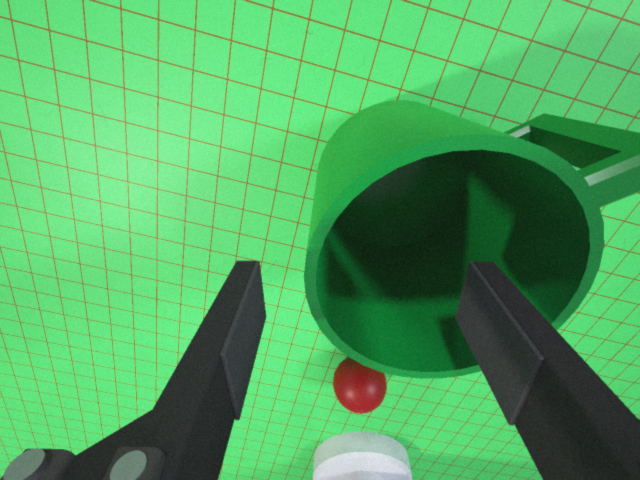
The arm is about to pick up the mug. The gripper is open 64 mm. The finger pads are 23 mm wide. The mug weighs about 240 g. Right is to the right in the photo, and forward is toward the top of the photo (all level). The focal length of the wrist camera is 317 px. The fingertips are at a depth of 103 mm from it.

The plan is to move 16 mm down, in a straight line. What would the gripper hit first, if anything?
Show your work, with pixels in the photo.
Path of the gripper's tip: (361, 290) to (357, 264)
Height above the table: 87 mm to 71 mm
Nothing is in the way.
Answer: Nothing

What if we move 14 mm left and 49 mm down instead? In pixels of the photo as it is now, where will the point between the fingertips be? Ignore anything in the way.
(322, 224)

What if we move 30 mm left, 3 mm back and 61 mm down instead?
(291, 218)
